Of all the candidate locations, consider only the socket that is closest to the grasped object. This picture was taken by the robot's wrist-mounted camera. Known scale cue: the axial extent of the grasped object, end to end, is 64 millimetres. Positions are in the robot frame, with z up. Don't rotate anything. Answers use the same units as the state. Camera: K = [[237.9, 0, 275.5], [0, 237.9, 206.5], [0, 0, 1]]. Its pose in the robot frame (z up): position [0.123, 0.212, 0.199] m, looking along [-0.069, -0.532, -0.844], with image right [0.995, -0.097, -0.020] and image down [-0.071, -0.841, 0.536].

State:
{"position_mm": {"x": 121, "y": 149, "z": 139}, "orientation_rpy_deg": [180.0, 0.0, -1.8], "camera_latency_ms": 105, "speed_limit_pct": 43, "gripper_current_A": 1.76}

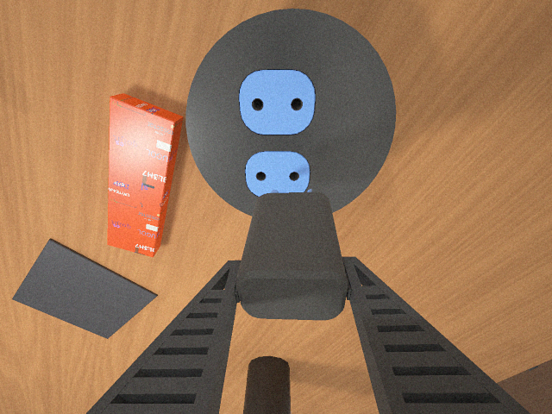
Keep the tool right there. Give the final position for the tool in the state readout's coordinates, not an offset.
{"x": 121, "y": 149, "z": 139}
